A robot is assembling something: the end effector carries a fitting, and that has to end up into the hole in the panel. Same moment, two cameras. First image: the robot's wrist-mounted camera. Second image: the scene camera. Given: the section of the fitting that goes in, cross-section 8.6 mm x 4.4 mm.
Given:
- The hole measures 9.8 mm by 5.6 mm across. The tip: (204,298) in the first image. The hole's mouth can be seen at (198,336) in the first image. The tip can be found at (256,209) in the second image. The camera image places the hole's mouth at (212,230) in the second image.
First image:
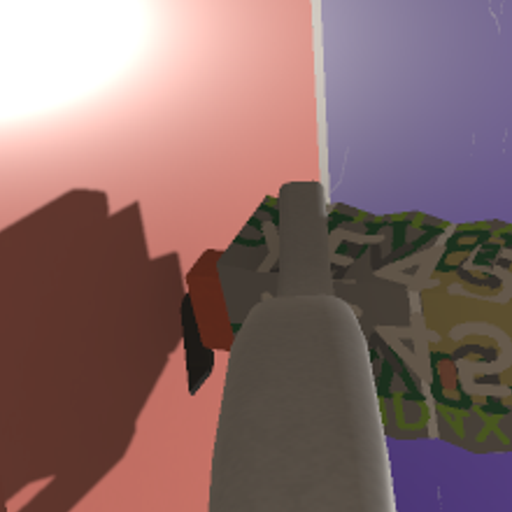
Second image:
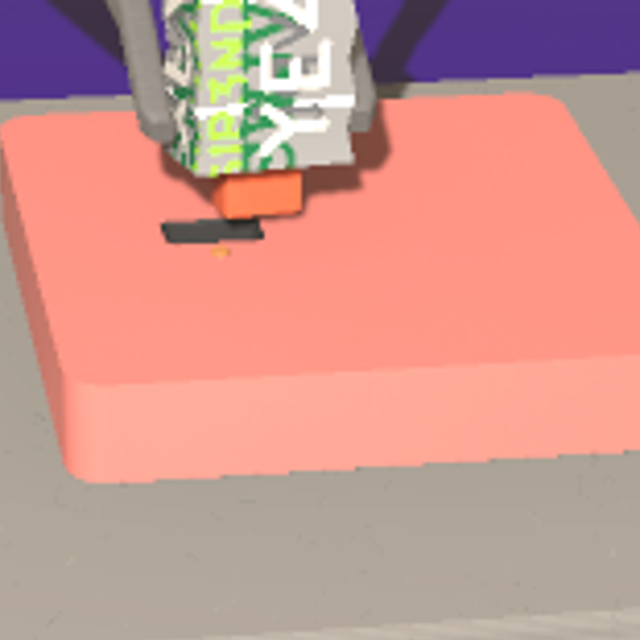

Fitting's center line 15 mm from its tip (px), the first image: (353,319)
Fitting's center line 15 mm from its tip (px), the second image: (258,66)
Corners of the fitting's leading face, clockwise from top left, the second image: (213,206), (285,200), (299,211), (226,218)
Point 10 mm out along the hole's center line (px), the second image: (212,139)
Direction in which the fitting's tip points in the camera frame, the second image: [-0.03, 0.87, 0.49]
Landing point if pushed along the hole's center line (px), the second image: (256,223)
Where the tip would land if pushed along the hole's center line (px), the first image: (187,296)
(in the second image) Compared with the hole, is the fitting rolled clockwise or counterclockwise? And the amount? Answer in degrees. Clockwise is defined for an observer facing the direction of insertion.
12° counterclockwise
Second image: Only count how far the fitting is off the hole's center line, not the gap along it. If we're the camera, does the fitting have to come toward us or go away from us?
toward us
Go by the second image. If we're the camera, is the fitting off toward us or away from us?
away from us
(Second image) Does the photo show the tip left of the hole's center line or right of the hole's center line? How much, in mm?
4.6 mm right
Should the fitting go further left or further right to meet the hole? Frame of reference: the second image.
left
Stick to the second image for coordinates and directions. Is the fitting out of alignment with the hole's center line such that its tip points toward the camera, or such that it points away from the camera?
Toward
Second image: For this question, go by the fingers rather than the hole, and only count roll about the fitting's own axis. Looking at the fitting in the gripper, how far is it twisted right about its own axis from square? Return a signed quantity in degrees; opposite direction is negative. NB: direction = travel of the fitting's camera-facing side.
12
